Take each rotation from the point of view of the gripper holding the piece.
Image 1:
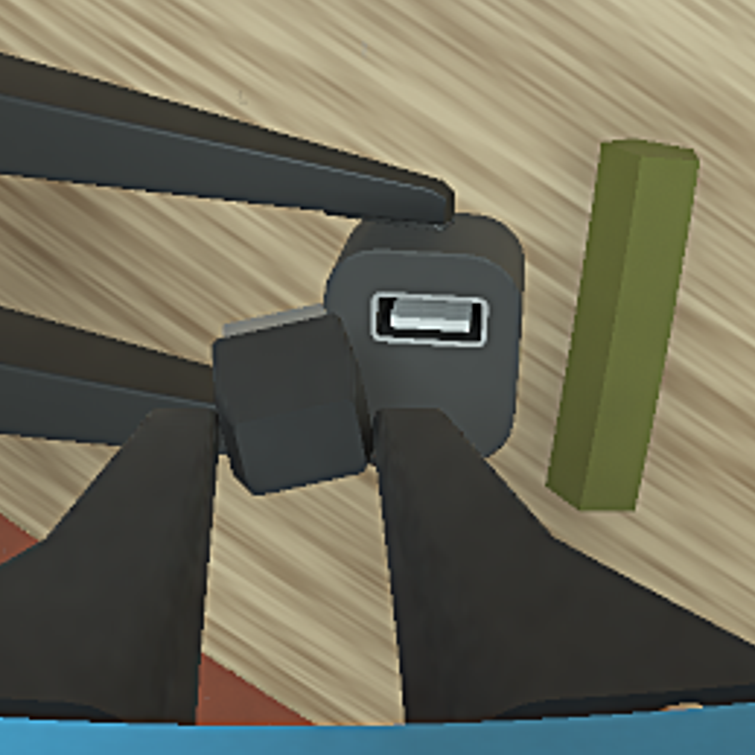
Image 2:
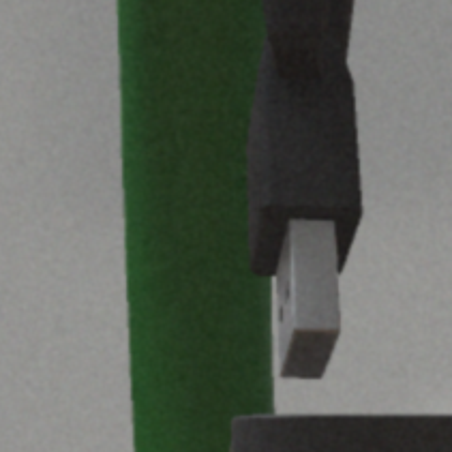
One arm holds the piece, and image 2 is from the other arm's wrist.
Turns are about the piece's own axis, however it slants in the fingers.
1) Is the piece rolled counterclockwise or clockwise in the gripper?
Counterclockwise

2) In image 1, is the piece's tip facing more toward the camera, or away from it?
Away

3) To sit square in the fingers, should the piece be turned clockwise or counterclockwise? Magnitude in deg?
12° clockwise
